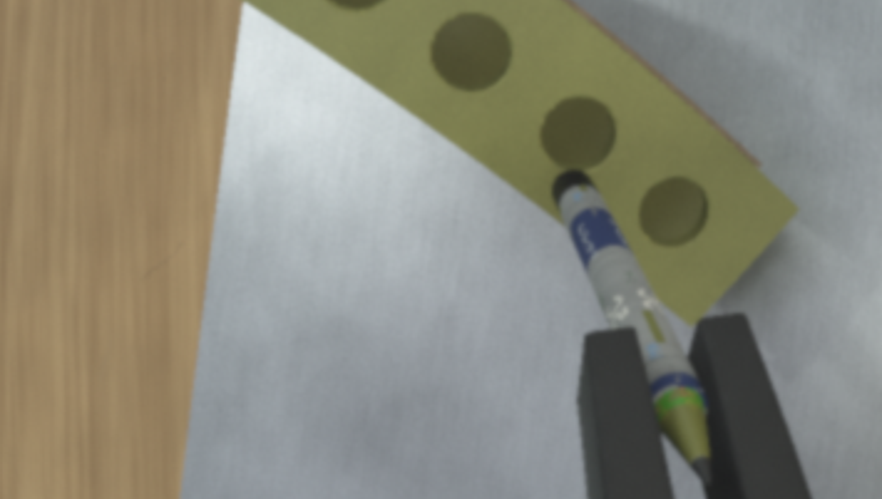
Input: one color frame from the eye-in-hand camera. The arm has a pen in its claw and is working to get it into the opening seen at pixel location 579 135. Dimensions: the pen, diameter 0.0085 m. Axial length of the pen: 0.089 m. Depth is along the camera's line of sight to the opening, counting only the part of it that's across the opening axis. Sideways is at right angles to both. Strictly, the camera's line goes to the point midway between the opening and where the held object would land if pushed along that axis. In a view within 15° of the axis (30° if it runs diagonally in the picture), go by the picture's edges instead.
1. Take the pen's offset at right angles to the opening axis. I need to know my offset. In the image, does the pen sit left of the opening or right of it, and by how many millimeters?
Left of it, 6.7 mm
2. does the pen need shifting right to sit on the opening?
yes
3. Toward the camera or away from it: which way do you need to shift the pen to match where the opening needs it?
Toward
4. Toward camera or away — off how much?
8.2 mm away from the camera.
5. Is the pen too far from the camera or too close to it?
Too far from the camera, by 8.2 mm.
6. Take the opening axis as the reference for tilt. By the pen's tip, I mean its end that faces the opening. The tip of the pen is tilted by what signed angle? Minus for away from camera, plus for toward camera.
+3°
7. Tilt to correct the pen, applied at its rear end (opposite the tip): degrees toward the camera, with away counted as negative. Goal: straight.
3°
